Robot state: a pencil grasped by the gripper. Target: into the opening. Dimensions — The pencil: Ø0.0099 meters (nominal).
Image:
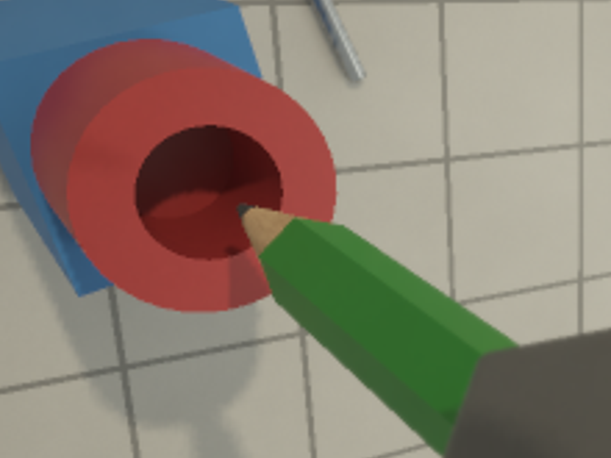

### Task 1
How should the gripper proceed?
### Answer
It's lined up and straight, so guide it straight in.
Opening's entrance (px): (211, 193)
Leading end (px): (241, 208)
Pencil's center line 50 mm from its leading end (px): (422, 353)
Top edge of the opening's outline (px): (198, 126)
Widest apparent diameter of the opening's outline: 148 px
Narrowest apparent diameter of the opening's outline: 134 px
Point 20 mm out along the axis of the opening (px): (262, 236)
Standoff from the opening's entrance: 11 mm
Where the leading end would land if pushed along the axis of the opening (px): (214, 186)
